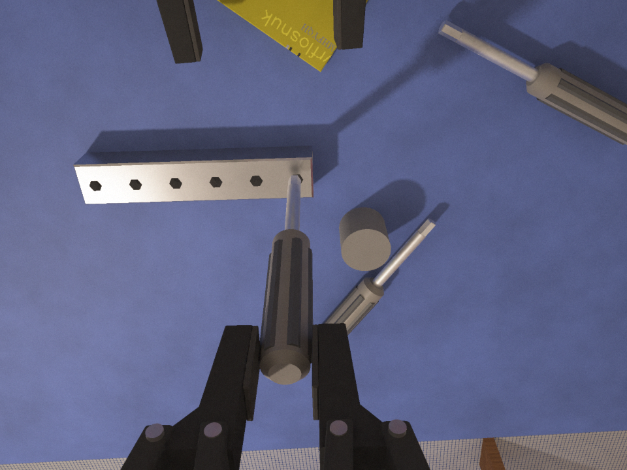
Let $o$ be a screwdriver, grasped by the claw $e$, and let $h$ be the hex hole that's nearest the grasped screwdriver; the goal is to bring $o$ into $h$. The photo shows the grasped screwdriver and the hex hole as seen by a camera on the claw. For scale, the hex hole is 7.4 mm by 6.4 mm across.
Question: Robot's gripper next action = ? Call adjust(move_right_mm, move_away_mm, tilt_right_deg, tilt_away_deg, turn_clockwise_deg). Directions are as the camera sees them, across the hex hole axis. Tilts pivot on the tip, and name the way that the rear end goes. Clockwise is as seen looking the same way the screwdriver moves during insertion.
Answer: adjust(1.1, 3.1, -1, -4, -1)

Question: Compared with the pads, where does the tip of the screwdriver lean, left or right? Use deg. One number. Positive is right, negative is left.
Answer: 0

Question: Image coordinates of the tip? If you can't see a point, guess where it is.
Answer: (294, 179)

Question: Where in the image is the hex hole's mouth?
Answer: (296, 179)

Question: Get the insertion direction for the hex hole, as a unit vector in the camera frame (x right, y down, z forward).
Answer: [0.00, -0.51, 0.86]

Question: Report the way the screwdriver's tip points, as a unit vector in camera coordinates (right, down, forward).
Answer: [-0.01, -0.58, 0.82]

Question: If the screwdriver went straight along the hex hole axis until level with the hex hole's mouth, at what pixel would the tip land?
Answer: (295, 174)
